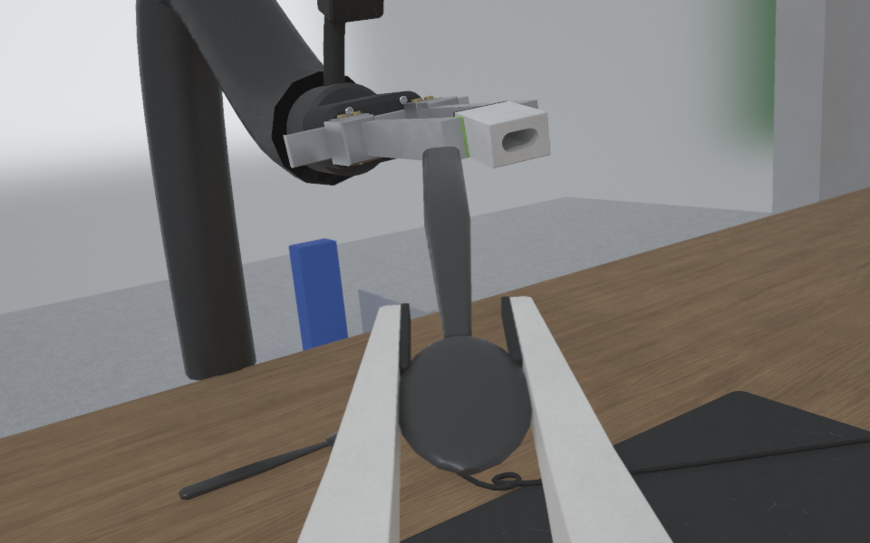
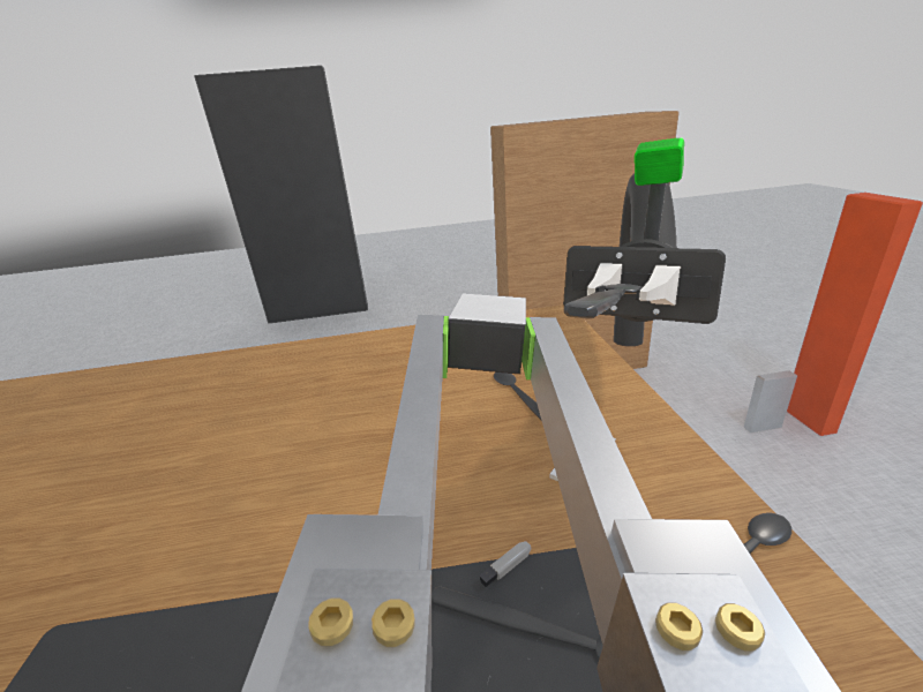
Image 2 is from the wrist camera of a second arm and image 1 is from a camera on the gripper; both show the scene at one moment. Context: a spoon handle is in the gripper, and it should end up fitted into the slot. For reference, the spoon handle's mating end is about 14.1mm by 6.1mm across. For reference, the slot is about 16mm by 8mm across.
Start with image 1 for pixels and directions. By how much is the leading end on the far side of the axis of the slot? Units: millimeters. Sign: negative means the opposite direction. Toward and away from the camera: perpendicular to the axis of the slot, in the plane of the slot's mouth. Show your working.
Image 1: leading end at (441, 151), slot at (520, 140)
Image 2: leading end at (578, 311), slot at (492, 316)
Let g be the gap along the axis, d the offset away from image 1's camera, and s the offset downward in image 1
s ≈ 15.8 mm
In image 1 it looks -26.3 mm out along the axis: 0.47 g + 0.88 d - 0.05 s = -26.3
In image 2 it looks 10.1 mm out along the axis: 0.28 g - 0.65 d - 0.7 s = 10.1
Solving: g = 3.7 mm, d = -31.0 mm
So: -31.0
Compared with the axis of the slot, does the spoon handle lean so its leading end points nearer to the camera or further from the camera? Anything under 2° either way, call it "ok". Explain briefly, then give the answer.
Leading end at (441, 151)
50 mm back along its center line: (446, 207)
If it were straight, that would be at (496, 179)
The difference has a component of 30.5 px nearer to the camera
At about 2.87 px/mm, that's 30.5 / 2.87 = 10.6 mm
Its rear end leans asin(10.6 / 50) = 12° that way, so its leading end points further from the camera
So: Further
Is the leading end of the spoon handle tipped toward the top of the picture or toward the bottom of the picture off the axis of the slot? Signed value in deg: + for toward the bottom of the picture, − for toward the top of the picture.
-16
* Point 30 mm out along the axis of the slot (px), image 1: (557, 153)
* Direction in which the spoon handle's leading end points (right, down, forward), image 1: [-0.02, -0.50, 0.87]
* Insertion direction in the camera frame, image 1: [-0.34, -0.32, 0.88]
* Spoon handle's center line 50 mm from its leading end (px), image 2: (600, 300)
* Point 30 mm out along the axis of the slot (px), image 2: (496, 298)
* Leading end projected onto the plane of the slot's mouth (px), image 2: (579, 314)
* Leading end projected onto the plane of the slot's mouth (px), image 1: (437, 149)
